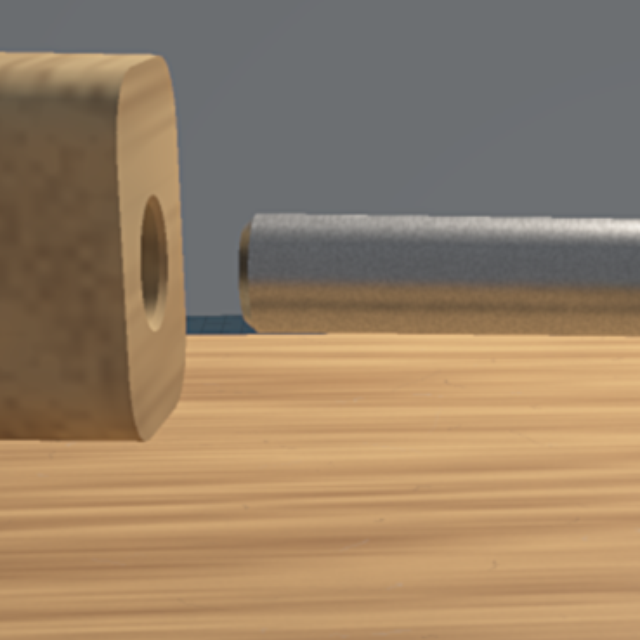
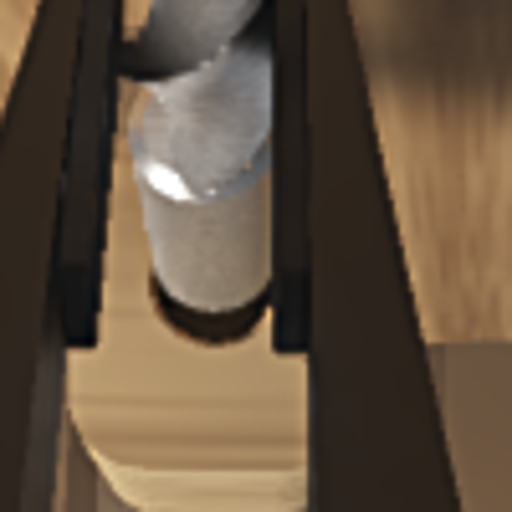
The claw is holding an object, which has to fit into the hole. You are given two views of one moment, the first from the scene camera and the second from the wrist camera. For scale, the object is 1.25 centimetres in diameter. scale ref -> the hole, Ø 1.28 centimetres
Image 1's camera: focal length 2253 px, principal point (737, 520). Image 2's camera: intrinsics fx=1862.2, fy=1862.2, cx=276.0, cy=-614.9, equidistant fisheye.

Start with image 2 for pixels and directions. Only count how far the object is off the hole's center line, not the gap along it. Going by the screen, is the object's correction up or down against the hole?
The correction is down on the screen.
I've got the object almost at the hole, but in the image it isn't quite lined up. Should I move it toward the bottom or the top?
bottom
